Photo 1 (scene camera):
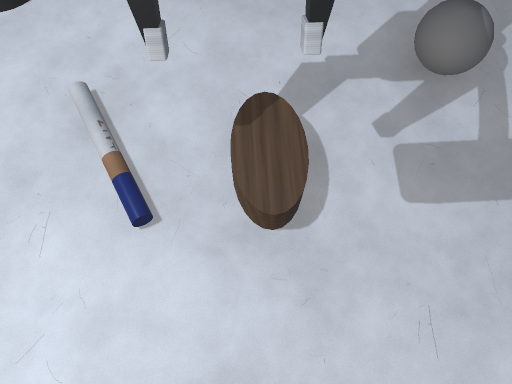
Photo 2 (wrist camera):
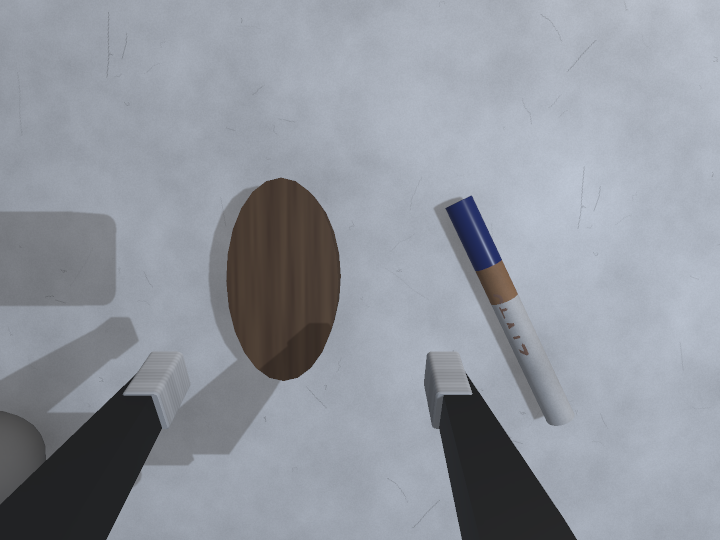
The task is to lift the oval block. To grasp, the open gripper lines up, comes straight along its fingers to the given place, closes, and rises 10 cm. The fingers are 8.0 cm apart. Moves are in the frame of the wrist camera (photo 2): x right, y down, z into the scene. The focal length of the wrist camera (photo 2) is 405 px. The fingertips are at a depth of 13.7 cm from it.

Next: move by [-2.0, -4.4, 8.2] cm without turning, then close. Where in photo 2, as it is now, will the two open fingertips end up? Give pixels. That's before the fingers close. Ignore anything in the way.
[214, 249] and [363, 249]

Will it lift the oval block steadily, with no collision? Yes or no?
Yes

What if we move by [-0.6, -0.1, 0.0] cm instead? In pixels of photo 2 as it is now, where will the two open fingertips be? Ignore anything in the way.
[169, 364] and [406, 364]

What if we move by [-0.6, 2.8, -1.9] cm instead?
[139, 480] and [415, 480]

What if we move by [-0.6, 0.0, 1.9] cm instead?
[193, 356] and [402, 356]

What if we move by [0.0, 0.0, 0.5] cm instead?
[194, 365] and [423, 365]
